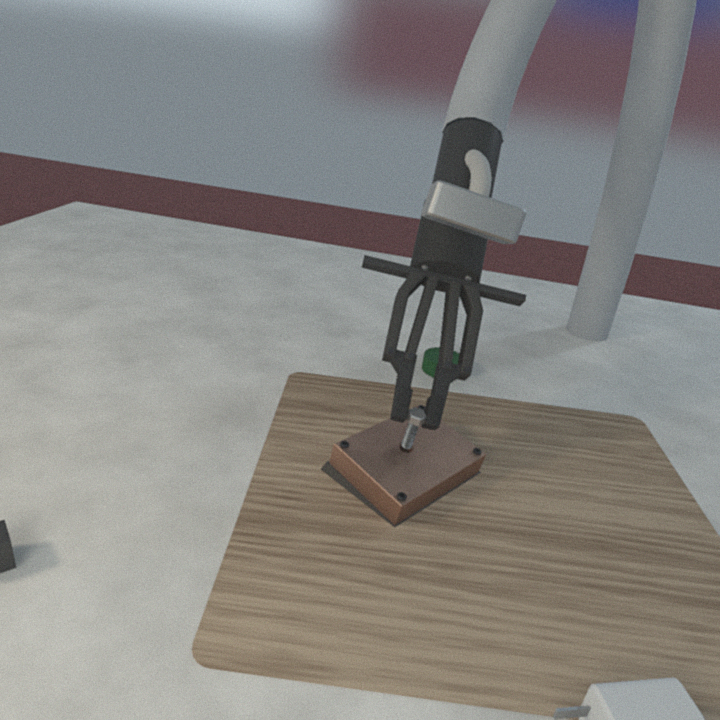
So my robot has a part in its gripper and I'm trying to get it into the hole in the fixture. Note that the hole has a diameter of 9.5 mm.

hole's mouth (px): [406, 447]
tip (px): [406, 445]
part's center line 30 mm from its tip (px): [417, 414]
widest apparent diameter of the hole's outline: 13 px
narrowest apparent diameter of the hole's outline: 8 px
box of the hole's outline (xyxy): [400, 442, 412, 451]
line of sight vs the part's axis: 51 degrees
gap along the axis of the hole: 1.1 mm
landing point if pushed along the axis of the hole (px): [406, 446]
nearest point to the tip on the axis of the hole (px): [406, 446]
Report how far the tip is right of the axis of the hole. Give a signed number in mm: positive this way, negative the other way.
-0.3
